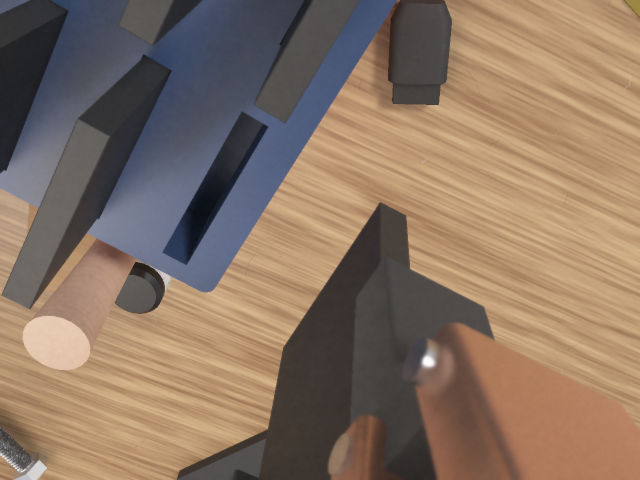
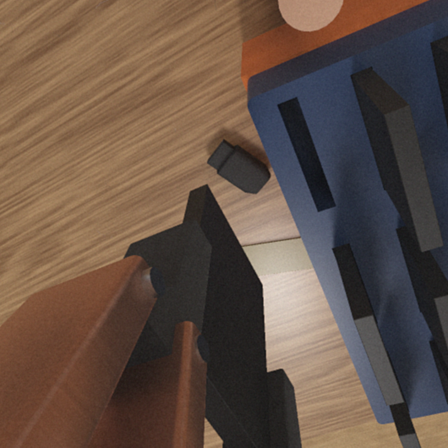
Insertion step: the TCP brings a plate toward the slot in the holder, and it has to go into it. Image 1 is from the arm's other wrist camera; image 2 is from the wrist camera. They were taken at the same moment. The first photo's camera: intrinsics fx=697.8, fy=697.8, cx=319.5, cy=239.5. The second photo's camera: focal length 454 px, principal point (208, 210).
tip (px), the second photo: (228, 240)
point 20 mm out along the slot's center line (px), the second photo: (315, 183)
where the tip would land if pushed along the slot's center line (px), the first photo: (345, 234)
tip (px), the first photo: (340, 285)
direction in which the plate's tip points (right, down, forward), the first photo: [0.07, -0.50, 0.86]
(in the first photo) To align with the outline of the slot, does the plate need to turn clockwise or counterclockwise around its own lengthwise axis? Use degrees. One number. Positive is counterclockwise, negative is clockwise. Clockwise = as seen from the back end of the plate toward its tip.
-2
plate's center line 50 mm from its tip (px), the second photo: (221, 354)
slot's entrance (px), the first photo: (212, 193)
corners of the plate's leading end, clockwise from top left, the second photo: (189, 190), (207, 183), (262, 284), (246, 289)
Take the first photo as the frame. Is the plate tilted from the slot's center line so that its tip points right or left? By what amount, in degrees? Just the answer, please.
0°
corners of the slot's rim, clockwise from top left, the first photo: (241, 111), (268, 126), (186, 265), (162, 252)
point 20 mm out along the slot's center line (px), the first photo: (193, 233)
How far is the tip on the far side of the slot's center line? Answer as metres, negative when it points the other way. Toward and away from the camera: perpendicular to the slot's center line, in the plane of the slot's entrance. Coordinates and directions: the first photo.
0.0015
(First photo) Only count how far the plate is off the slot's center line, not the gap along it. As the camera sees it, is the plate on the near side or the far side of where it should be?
the far side
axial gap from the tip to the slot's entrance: 0.0230 m
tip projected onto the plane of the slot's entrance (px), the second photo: (230, 206)
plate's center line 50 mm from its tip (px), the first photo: (326, 459)
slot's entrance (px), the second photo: (308, 158)
